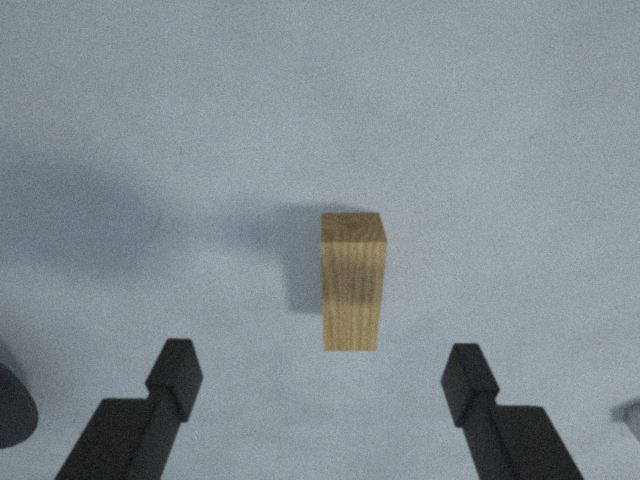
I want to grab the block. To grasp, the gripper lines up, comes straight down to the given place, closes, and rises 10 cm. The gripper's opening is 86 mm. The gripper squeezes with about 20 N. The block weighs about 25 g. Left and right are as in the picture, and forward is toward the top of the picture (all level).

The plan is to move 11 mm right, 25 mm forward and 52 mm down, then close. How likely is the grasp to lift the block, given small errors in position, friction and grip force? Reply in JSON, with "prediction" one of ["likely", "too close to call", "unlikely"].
{"prediction": "likely"}
